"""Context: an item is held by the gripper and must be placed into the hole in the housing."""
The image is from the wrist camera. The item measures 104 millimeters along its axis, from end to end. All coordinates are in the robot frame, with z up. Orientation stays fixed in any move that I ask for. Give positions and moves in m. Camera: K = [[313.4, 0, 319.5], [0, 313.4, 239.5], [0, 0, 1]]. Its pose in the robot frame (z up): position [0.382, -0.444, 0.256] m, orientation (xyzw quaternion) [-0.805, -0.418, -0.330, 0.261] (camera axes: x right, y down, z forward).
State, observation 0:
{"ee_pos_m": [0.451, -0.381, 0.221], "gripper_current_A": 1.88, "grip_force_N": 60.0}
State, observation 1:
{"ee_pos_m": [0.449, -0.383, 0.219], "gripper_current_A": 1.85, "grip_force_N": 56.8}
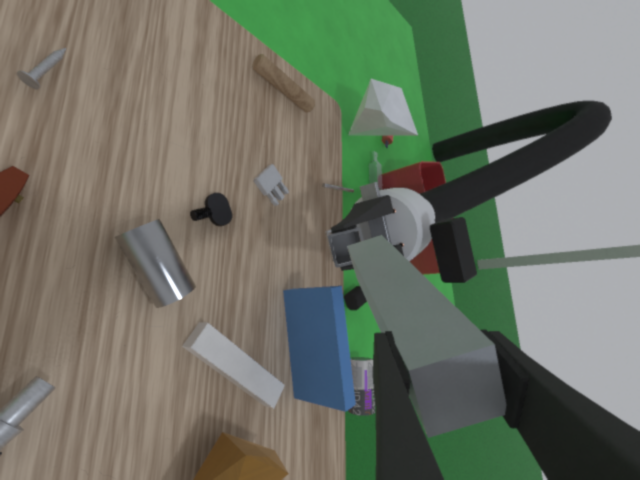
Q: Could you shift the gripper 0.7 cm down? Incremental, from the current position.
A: [0.000, 0.000, -0.007]

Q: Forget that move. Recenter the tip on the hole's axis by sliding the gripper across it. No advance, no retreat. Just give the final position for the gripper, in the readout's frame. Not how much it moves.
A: [0.448, -0.387, 0.215]
